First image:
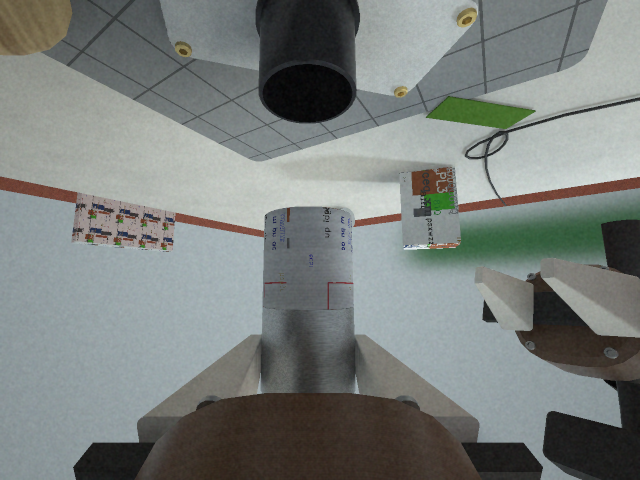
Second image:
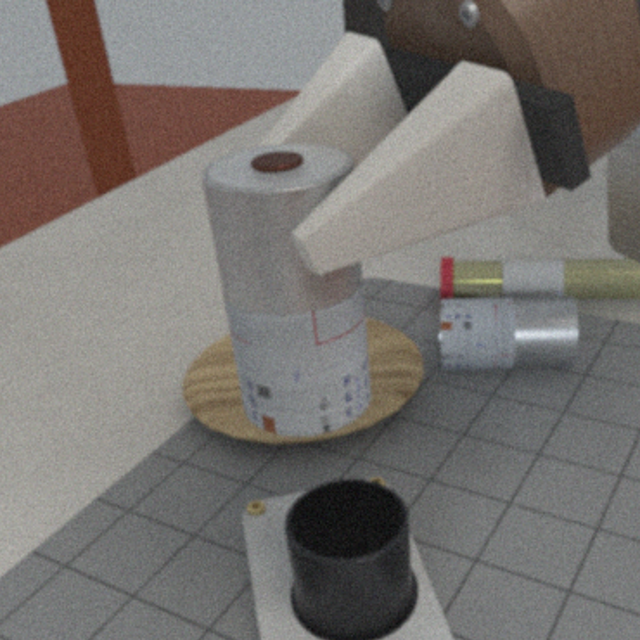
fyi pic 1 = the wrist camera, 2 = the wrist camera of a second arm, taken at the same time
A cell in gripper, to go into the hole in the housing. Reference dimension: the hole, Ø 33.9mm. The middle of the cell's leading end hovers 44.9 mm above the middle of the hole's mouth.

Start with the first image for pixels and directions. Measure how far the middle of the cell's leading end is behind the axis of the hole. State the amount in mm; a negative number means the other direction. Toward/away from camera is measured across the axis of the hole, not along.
+7.5

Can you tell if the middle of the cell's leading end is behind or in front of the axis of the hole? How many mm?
7.5 mm behind

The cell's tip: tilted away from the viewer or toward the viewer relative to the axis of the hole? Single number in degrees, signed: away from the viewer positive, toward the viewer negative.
0

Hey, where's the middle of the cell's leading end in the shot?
[308, 217]

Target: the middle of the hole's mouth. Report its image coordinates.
[307, 97]

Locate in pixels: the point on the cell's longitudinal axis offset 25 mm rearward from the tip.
[308, 283]

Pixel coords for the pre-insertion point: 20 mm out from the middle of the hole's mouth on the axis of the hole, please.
[307, 146]

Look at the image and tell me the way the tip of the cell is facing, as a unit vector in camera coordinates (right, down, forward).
[0.00, -0.99, 0.16]

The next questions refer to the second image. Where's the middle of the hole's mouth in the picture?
[346, 517]

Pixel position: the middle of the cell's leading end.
[307, 399]

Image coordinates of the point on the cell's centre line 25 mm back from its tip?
[296, 313]

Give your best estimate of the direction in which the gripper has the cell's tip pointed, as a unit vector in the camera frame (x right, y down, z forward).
[0.07, 0.82, 0.57]

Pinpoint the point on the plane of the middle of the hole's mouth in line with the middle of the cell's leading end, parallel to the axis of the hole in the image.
[324, 527]

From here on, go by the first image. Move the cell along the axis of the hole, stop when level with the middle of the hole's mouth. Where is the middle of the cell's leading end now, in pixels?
[308, 109]
